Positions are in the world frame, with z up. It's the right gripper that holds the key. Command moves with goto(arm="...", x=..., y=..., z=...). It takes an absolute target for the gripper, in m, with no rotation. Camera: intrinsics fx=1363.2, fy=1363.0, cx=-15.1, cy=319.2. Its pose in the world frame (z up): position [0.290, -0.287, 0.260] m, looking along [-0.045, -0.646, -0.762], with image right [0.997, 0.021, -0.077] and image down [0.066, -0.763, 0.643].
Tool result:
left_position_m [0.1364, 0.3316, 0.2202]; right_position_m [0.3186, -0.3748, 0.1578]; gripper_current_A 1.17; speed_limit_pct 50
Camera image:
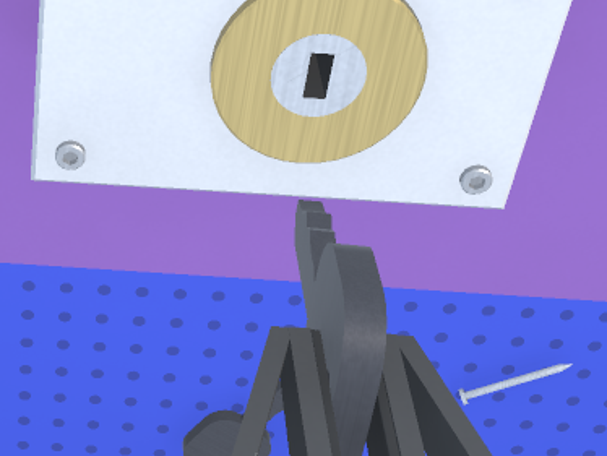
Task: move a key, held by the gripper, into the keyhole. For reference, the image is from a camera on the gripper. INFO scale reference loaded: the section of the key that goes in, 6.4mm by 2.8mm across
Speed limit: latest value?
50%
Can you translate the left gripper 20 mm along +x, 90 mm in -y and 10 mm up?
goto(arm="left", x=0.1564, y=0.2416, z=0.2302)
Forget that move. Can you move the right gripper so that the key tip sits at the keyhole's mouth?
goto(arm="right", x=0.3223, y=-0.3726, z=0.1304)
